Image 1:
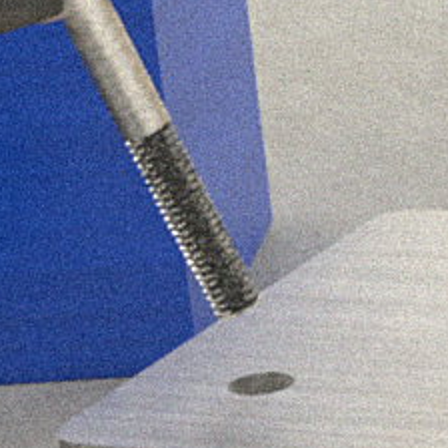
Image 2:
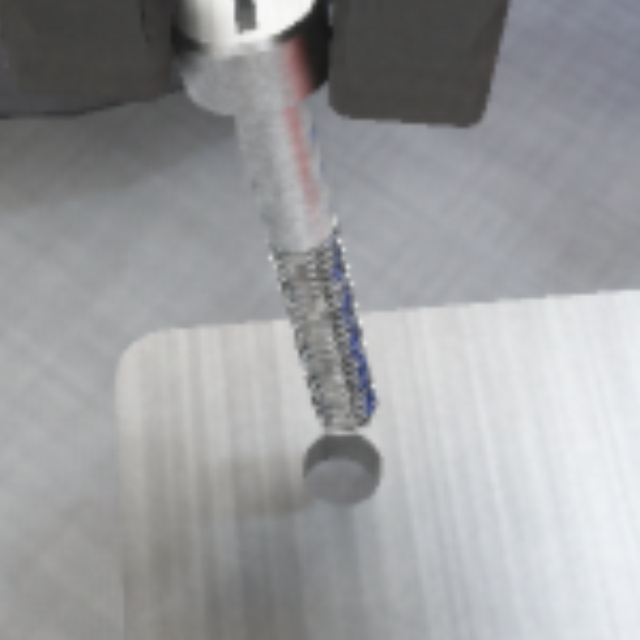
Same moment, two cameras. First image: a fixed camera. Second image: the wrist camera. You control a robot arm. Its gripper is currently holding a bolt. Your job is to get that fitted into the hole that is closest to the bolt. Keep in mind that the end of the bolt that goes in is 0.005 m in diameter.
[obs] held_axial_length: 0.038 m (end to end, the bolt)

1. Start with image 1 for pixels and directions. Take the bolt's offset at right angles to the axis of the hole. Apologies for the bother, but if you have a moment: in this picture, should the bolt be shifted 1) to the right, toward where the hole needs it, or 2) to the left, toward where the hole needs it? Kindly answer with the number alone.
1
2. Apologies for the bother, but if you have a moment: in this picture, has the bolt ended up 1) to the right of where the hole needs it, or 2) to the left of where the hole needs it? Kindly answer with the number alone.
2
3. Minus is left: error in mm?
-1 mm
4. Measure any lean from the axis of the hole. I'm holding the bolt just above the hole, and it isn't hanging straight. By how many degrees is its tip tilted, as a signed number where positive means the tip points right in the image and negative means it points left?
19°
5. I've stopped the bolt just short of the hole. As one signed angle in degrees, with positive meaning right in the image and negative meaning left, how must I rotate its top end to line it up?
19°
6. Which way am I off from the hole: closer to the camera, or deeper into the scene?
Deeper into the scene.
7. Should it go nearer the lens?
Yes
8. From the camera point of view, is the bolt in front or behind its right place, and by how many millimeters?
Behind, 1 mm
